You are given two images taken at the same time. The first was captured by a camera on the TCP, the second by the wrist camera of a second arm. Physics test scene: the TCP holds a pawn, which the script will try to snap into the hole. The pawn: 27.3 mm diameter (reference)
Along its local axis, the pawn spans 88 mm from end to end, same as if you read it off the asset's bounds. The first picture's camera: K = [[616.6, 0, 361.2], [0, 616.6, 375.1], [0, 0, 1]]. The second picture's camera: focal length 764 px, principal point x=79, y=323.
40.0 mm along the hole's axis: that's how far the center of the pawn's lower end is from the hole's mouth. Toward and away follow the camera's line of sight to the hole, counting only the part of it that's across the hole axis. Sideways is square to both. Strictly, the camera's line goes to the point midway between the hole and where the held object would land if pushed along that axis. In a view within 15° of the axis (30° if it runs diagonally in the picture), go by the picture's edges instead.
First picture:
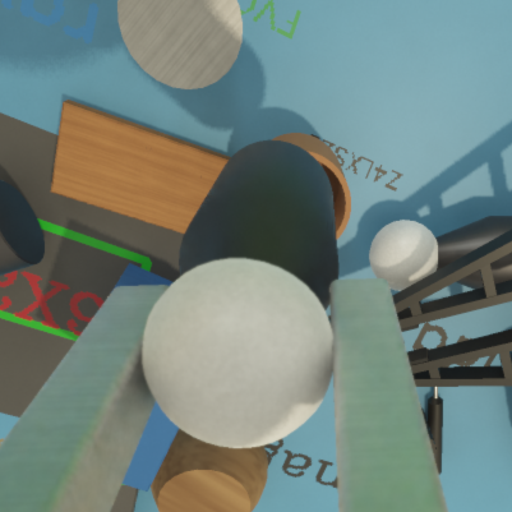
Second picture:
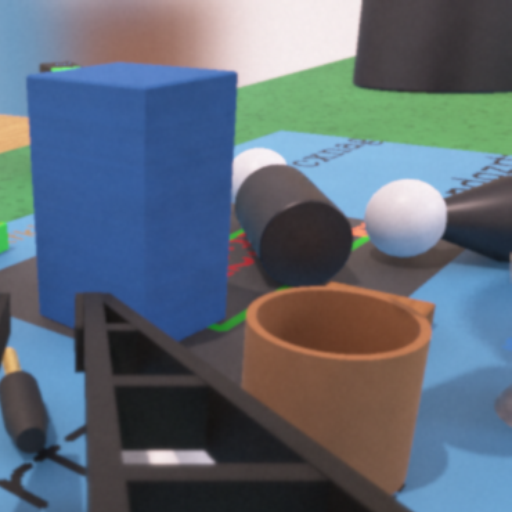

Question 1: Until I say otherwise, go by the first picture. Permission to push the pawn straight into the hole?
Not yet. Tilt the pawn's tail end 3° right, pivoting on its leading end. Shift the pawn 5.7 mm right and 12.0 mm down in the image. Then slide it straight in.
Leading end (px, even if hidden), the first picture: x=275, y=200
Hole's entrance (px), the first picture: x=298, y=205
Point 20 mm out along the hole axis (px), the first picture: x=300, y=224
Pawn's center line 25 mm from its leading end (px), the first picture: x=268, y=233
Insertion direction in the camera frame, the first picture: [-0.11, -0.50, 0.86]
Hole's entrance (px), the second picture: x=336, y=319
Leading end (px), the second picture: x=440, y=86
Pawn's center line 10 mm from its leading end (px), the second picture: x=450, y=19
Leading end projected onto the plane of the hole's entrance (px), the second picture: x=404, y=312
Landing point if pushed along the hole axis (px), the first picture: x=277, y=164

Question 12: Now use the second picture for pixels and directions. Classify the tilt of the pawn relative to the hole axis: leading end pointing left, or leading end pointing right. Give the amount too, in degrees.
0°
